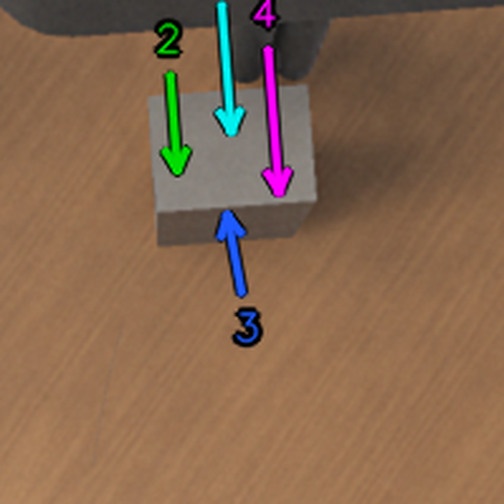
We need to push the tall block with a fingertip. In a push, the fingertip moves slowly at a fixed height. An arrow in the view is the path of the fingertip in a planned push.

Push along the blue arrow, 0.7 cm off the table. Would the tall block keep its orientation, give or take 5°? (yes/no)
yes
